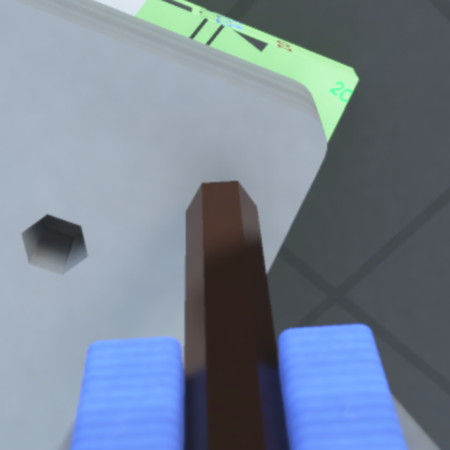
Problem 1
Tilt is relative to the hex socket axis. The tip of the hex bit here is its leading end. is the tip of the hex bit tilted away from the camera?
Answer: no
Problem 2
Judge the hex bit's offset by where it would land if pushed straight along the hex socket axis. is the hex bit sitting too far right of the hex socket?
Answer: yes
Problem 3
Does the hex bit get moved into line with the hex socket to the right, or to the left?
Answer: left
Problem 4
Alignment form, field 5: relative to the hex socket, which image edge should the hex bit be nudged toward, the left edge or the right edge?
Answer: Left edge
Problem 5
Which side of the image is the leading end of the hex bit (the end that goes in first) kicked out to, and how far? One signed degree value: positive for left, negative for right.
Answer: 2°
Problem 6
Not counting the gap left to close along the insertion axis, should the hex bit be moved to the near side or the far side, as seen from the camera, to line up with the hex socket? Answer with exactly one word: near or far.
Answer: far
